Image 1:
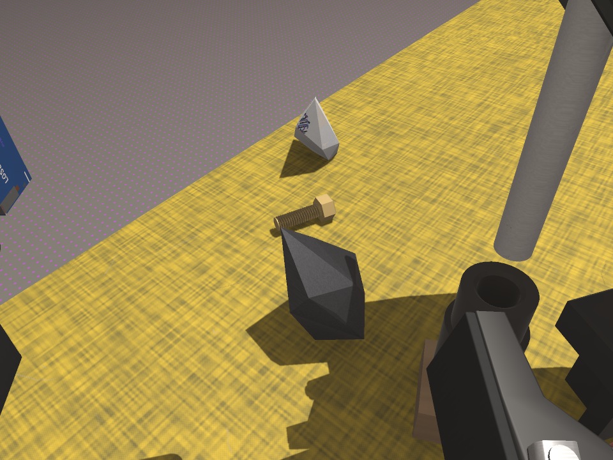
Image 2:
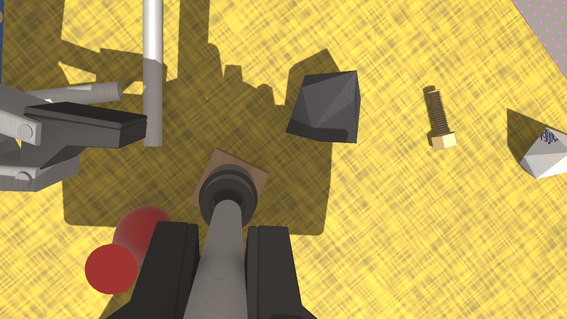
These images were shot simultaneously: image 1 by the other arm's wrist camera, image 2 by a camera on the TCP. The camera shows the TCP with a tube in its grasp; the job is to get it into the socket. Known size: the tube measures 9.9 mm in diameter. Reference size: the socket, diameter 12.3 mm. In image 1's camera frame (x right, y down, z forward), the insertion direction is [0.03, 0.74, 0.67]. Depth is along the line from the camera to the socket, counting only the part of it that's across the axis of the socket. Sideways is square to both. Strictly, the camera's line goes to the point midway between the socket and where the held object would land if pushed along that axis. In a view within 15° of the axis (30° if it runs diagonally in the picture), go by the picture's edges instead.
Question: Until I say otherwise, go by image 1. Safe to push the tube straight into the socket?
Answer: Yes. It's lined up and straight, so push it straight in.
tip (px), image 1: [512, 248]
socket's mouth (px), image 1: [499, 288]
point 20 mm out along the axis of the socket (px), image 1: [517, 238]
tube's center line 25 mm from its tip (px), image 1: [539, 171]
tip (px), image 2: [227, 213]
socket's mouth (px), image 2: [227, 205]
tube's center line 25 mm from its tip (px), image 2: [225, 228]
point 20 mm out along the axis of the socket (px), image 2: [226, 215]
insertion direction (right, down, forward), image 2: [-0.10, -0.06, 0.99]
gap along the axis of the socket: 16 mm
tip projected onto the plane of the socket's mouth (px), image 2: [228, 205]
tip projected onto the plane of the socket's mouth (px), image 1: [498, 287]
